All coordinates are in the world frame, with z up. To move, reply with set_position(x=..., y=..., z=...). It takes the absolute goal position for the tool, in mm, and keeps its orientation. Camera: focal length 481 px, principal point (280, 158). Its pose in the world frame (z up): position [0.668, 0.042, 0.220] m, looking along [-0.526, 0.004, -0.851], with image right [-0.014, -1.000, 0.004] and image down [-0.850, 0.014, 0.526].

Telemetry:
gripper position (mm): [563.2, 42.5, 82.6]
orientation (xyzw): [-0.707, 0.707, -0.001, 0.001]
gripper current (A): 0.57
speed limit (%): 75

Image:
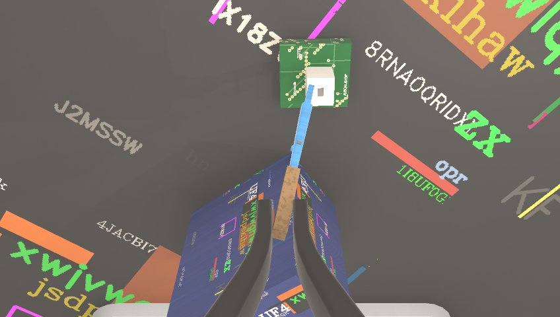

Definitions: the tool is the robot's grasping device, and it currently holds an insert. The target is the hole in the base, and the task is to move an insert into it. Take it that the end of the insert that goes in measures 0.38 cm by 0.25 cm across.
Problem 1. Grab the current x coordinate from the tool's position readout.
563.2

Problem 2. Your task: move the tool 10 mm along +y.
set_position(x=563.2, y=52.5, z=82.6)

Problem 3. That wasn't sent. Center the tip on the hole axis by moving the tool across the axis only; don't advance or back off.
set_position(x=560.4, y=38.0, z=82.6)

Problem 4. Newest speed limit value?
75%
